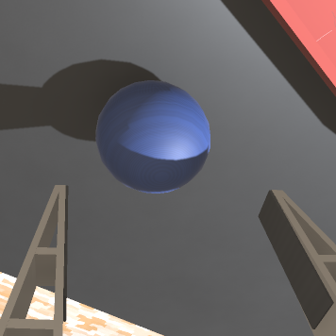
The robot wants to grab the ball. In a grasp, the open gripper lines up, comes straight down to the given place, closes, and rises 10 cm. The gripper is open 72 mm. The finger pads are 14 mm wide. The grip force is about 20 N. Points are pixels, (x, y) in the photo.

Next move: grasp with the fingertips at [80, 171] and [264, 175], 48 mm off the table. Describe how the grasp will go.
It's held firmly, and lifts cleanly.
